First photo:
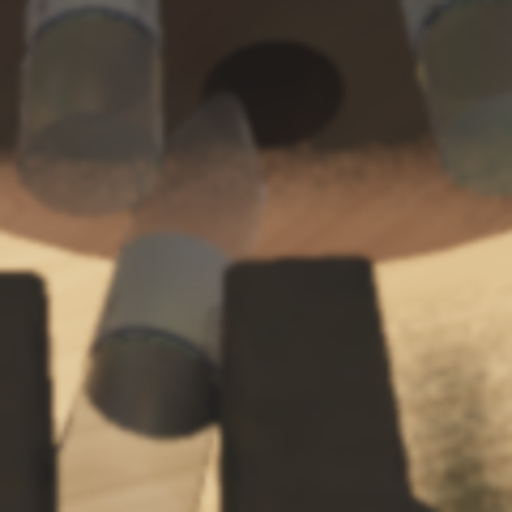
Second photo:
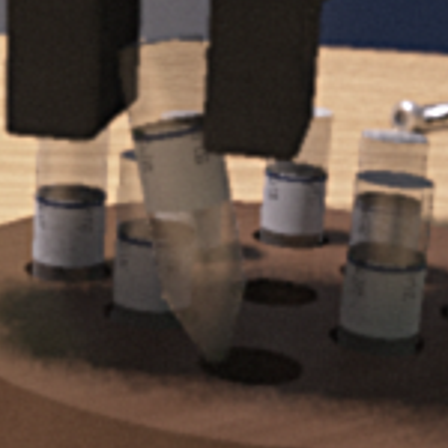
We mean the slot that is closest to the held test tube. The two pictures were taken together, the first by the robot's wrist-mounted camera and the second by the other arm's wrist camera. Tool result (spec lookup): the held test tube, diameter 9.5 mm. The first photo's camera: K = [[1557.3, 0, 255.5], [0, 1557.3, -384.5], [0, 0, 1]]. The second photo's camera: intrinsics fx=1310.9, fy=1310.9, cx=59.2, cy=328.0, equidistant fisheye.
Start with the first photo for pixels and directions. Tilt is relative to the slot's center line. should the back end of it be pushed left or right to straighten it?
right
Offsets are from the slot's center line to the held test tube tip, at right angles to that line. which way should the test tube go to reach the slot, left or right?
right
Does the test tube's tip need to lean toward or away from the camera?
It needs to lean toward the camera.
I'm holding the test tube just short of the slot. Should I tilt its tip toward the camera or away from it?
Toward the camera.
